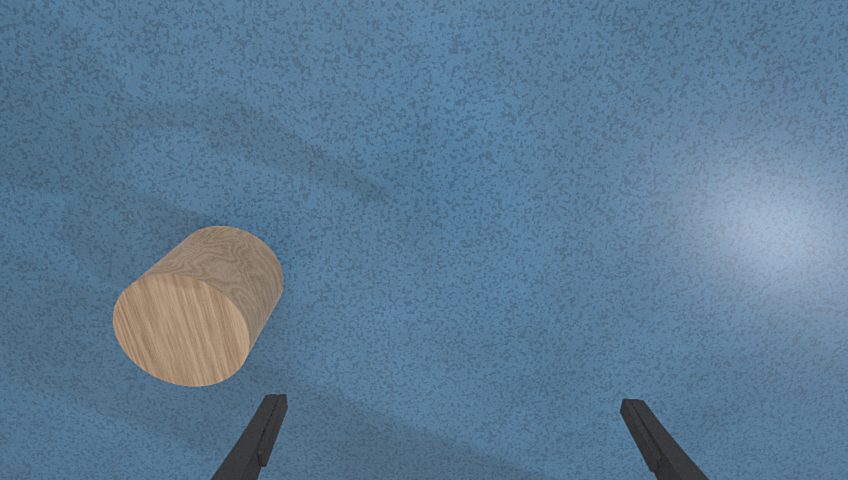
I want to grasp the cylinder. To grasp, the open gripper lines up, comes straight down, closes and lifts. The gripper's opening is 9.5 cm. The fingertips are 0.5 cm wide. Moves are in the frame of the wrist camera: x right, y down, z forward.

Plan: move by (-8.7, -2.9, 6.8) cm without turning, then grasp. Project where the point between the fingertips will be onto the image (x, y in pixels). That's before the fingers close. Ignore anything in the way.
(242, 280)

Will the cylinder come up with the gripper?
Yes.
